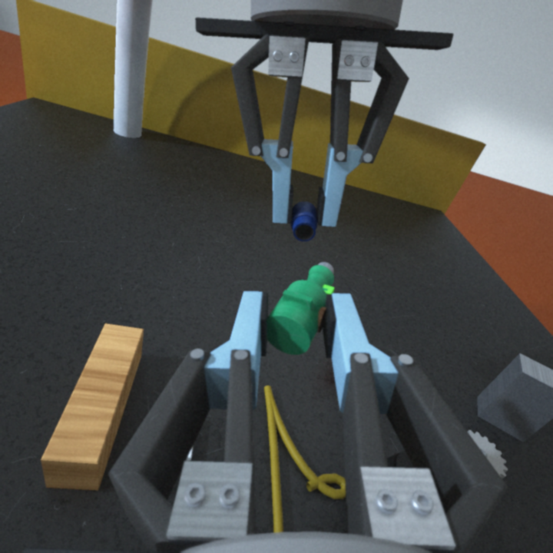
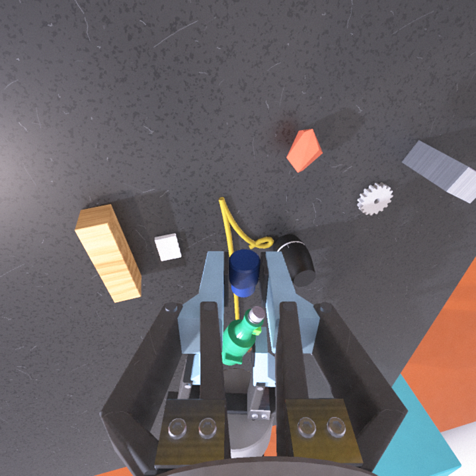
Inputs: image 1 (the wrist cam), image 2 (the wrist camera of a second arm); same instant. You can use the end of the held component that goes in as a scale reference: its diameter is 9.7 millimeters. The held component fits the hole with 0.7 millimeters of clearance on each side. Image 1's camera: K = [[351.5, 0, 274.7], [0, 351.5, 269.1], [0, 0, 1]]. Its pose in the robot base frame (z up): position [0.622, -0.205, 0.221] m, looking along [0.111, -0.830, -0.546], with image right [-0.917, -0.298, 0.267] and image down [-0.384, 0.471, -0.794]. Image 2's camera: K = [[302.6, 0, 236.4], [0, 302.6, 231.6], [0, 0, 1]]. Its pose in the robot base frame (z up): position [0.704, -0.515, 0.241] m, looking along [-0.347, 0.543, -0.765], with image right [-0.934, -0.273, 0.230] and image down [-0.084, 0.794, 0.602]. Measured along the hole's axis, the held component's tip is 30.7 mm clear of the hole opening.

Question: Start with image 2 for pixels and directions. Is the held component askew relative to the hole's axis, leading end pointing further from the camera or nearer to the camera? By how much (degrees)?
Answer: further, 6 degrees
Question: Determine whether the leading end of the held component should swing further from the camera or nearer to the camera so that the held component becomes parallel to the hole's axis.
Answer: nearer
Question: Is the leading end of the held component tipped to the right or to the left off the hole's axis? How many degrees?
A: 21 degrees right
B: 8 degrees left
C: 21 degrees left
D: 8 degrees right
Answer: A
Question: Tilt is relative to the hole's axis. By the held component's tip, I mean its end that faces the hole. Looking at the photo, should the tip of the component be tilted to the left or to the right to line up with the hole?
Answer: To the left.
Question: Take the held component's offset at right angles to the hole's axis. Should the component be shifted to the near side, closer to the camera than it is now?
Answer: Yes
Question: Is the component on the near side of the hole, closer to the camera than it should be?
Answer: No
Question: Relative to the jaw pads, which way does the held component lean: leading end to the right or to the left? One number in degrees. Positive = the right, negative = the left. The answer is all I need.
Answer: 23
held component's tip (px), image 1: (325, 269)
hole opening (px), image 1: (304, 232)
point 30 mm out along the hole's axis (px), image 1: (305, 263)
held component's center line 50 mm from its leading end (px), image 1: (289, 329)
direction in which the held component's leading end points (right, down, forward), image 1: [0.42, -0.52, 0.74]
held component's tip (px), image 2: (258, 312)
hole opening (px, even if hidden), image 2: (243, 287)
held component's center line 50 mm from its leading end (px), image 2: (229, 348)
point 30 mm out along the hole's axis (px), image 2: (241, 315)
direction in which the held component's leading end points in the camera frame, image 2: [0.39, -0.70, -0.59]
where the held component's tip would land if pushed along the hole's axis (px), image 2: (262, 283)
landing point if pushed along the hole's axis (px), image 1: (322, 237)
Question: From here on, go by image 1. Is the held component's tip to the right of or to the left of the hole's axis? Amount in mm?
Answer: right, 10.5 mm
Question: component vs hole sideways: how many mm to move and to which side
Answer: 10.5 mm, left
